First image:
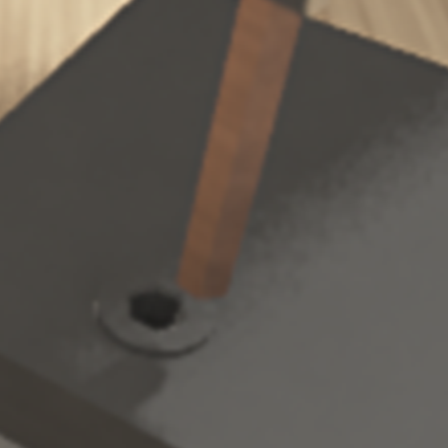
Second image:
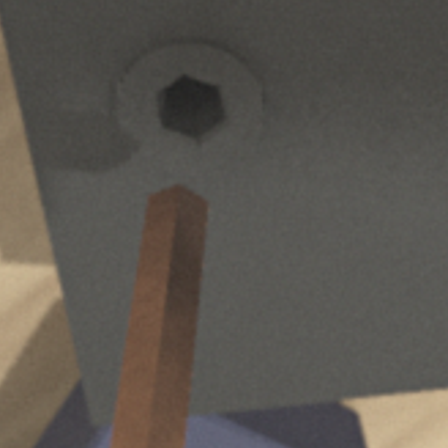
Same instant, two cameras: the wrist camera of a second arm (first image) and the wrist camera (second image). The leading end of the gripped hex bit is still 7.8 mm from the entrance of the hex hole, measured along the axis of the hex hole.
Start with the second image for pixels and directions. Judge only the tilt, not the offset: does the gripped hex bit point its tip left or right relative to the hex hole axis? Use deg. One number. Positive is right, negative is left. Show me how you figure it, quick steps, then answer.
Tip at [177, 211]
20 mm back along its center line: [158, 364]
If it were straight, that would be at [163, 360]
The difference has a component of 4.4 px left
At about 13.93 px/mm, that's 4.4 / 13.93 = 0.3 mm
Its tail end leans asin(0.3 / 20) = 1° that way, so its tip points right
So: 1

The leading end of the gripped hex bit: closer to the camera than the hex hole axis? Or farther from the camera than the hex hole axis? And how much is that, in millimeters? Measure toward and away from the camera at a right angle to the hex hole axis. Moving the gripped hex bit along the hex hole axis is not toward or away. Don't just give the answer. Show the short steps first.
The second image: tip at [177, 211], hex hole at [189, 109]
The first image: tip at [203, 282], hex hole at [156, 307]
Let g be the gap along the axis, d the offset away from the second image's camera, and s the offset to the right in the second image
s ≈ -0.2 mm
In the second image it looks 8.2 mm out along the axis: 0.49 g + 0.87 d = 8.2
In the first image it looks 3.3 mm out along the axis: 0.7 g - 0.4 d + 0.59 s = 3.3
Solving: g = 7.8 mm, d = 5.0 mm
So: 5.0 mm farther

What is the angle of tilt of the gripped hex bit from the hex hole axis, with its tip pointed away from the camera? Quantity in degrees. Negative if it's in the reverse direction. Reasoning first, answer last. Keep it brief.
Tip at [177, 211]
20 mm back along its center line: [158, 364]
If it were straight, that would be at [163, 360]
The difference has a component of 4.8 px farther from the camera
At about 11.46 px/mm, that's 4.8 / 11.46 = 0.4 mm
Its tail end leans asin(0.4 / 20) = 1° that way, so its tip points closer to the camera
So: -1

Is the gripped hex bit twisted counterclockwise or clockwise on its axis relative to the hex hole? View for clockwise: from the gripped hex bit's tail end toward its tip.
clockwise

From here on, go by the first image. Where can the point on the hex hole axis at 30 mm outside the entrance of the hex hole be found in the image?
[202, 80]

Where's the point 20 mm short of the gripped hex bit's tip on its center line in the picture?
[241, 130]

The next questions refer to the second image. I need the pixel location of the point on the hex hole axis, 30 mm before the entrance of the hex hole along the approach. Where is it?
[169, 320]

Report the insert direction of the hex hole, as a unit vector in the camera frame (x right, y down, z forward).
[0.05, -0.44, 0.90]

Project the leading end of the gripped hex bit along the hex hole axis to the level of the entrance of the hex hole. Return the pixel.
[182, 161]

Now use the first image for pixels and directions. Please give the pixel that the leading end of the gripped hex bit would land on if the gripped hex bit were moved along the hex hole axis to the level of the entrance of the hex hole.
[190, 335]

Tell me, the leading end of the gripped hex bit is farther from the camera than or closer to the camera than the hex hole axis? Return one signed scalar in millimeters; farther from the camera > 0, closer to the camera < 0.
-2.9

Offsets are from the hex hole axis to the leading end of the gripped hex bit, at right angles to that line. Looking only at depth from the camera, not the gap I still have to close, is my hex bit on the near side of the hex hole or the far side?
It's on the near side.
